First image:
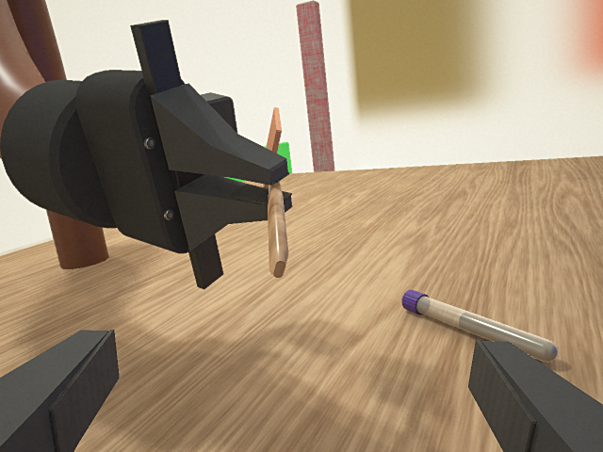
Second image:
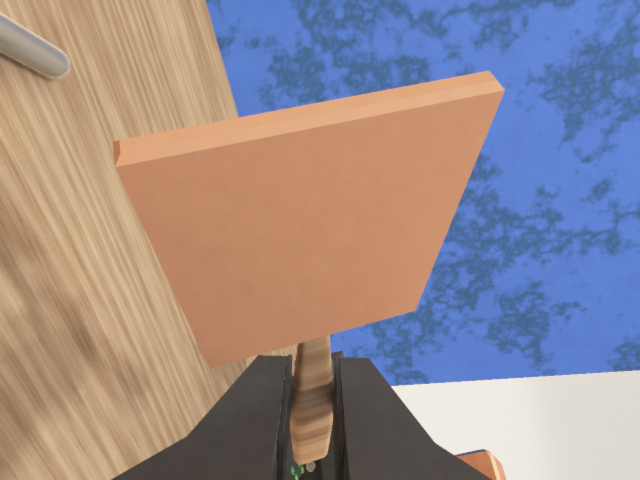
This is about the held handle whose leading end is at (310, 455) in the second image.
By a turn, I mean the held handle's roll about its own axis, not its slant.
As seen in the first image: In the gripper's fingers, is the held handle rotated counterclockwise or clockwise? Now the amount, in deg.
18° clockwise
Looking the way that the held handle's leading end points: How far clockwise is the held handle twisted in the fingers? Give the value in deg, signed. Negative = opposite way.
-18
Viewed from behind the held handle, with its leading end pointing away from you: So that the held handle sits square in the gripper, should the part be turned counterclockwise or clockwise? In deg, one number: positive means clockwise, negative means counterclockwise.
18
